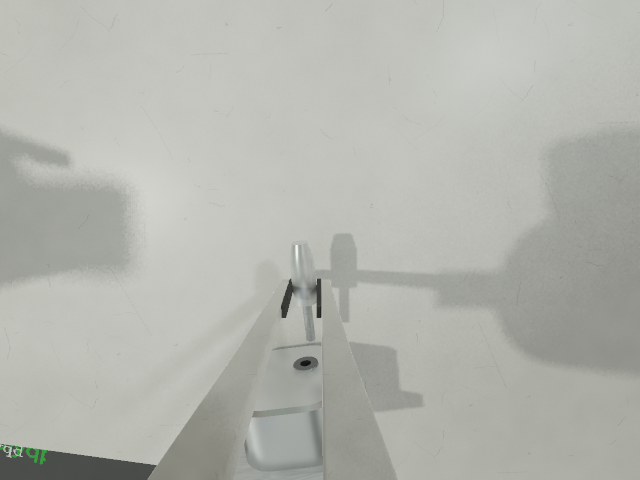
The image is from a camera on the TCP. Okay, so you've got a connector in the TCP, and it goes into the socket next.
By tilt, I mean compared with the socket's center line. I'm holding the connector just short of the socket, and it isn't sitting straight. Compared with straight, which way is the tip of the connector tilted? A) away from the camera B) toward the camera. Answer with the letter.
A
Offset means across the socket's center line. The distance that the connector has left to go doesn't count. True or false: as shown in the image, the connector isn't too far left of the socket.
True
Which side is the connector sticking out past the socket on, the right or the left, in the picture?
right
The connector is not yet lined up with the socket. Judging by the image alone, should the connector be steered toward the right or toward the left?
Toward the left
